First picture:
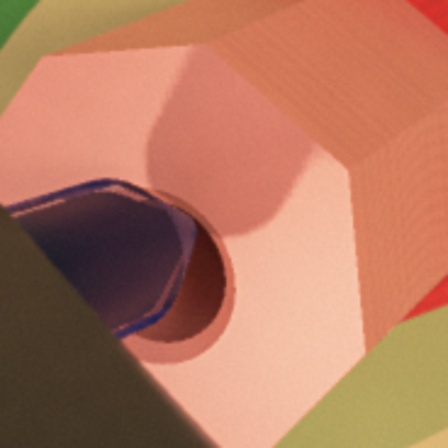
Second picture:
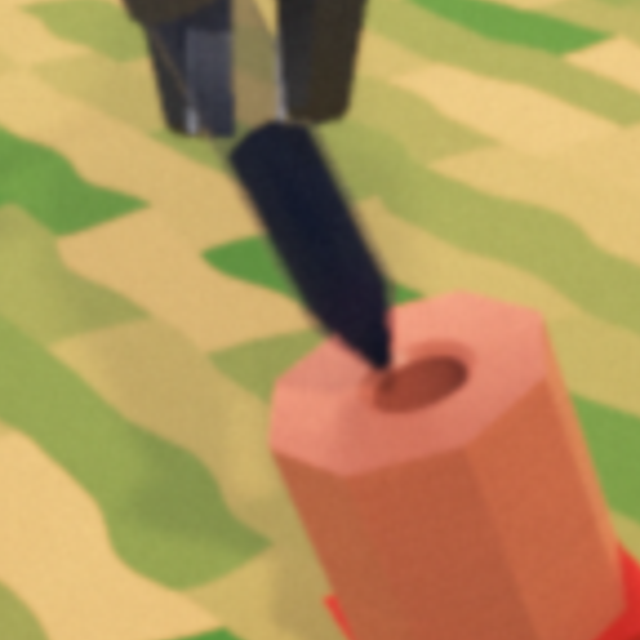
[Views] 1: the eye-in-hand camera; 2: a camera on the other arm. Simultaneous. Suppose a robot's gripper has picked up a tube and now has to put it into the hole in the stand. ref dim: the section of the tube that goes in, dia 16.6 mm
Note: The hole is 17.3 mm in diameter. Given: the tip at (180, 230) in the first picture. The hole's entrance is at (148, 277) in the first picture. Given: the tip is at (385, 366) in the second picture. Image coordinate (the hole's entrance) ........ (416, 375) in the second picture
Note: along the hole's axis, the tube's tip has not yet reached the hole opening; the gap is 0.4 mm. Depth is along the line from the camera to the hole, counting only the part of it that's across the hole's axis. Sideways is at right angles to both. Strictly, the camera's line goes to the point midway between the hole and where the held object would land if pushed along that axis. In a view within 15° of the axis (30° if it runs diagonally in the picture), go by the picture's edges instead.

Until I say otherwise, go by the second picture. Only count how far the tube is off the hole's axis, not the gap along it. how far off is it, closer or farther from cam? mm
farther, 6.0 mm

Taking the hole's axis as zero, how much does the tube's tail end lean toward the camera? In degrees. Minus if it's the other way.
+1.2

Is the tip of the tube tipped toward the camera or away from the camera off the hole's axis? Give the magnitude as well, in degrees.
Away, 1.2°

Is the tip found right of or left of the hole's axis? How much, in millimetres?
Left, 4.5 mm

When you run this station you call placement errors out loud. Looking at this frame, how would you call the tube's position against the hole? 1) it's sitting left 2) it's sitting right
1
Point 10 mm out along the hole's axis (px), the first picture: (107, 304)
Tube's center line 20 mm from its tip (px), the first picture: (87, 265)
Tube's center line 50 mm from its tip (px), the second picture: (261, 129)
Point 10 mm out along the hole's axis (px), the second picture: (398, 327)
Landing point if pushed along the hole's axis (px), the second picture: (385, 368)
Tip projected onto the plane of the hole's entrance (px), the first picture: (181, 229)

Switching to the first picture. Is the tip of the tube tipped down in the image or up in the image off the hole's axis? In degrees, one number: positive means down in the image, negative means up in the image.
+5.9

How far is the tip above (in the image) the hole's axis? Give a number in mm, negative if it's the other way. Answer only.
+2.5

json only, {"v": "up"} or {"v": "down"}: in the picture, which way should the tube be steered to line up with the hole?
{"v": "down"}
